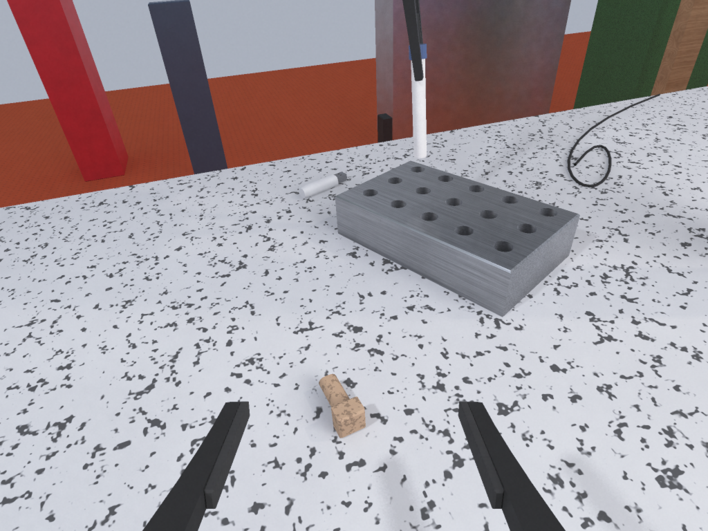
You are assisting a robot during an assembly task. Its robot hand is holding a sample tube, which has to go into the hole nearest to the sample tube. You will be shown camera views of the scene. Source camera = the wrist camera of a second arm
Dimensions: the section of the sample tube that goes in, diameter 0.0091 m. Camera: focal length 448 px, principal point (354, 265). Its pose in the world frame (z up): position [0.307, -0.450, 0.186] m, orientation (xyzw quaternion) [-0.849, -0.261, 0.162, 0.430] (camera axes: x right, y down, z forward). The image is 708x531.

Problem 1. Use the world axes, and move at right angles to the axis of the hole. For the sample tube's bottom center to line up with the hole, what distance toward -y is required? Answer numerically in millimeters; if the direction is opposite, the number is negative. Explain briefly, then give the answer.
Move to the right ≈ 2.8 mm, along [0.88, 0.47, 0.00]
Move away from the viewer ≈ 2.1 mm, along [-0.47, 0.88, 0.00]
y: 2.8 × 0.47 + 2.1 × 0.88 = 3.2 mm
=> -3.2
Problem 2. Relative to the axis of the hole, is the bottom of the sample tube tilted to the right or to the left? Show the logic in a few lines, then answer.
Bottom at (420, 156)
30 mm back along its center line: (419, 113)
If it were straight, that would be at (421, 114)
The difference has a component of 2.6 px to the left
At about 1.48 px/mm, that's 2.6 / 1.48 = 1.8 mm
Its top leans asin(1.8 / 30) = 3° that way, so its bottom points to the right
=> right
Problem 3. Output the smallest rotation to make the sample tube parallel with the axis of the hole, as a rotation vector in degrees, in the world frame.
[3, 6, 0]
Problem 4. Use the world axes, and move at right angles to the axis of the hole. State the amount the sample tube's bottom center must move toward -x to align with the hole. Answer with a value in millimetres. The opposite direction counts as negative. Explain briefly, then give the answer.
Move to the right ≈ 2.8 mm, along [0.88, 0.47, 0.00]
Move away from the viewer ≈ 2.1 mm, along [-0.47, 0.88, 0.00]
x: 2.8 × 0.88 + 2.1 × -0.47 = 1.5 mm
=> -1.5
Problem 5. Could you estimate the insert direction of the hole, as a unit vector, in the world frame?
[0.00, 0.00, -1.00]
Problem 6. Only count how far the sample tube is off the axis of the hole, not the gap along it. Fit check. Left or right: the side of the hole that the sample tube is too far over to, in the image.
Left
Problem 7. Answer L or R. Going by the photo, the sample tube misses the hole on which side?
L
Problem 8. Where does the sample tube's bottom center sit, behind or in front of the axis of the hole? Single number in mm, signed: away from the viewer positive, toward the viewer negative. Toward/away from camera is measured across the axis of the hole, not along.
-2.1
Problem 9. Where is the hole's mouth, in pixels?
(422, 190)
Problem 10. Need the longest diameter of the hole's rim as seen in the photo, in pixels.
16 px
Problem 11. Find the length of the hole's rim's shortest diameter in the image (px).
7 px
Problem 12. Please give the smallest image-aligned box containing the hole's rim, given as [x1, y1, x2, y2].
[414, 187, 430, 194]
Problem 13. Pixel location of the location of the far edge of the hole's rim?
(422, 187)
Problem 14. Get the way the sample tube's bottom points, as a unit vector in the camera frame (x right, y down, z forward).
[0.10, 0.87, 0.49]
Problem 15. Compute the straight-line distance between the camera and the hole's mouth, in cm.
34.8 cm
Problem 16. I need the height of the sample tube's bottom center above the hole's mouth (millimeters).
27.7 mm
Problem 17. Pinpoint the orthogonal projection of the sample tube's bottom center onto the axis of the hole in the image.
(424, 155)
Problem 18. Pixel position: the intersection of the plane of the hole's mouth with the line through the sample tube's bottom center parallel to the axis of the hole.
(418, 191)
